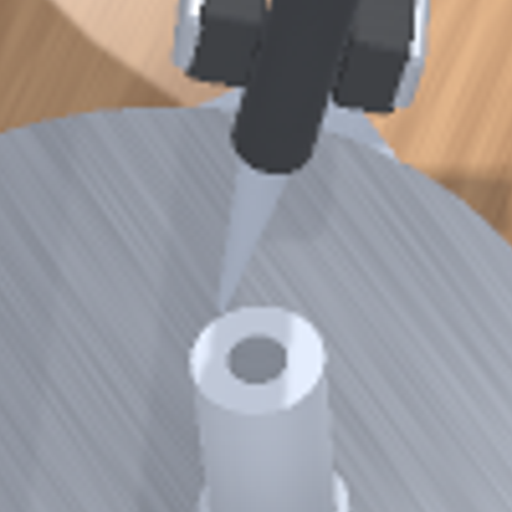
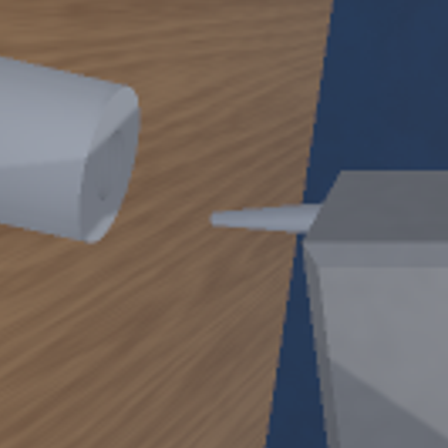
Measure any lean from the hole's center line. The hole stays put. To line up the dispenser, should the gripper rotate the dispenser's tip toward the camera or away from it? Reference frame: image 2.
Rotate the tip 7° toward the camera.
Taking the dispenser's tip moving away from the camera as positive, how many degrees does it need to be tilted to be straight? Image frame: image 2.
-7°
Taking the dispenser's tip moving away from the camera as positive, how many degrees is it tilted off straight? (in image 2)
7°
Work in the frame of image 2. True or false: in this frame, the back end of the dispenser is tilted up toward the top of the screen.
True
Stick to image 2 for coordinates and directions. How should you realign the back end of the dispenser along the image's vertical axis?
Tilt it down
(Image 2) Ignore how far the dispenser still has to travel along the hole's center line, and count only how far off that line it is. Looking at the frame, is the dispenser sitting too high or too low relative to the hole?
Too low
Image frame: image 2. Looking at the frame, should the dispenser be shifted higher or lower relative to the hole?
Higher
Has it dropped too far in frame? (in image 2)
Yes
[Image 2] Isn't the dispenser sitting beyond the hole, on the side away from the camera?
Yes
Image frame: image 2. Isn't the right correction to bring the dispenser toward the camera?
Yes
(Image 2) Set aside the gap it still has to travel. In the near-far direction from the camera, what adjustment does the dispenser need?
Move it nearer the camera.
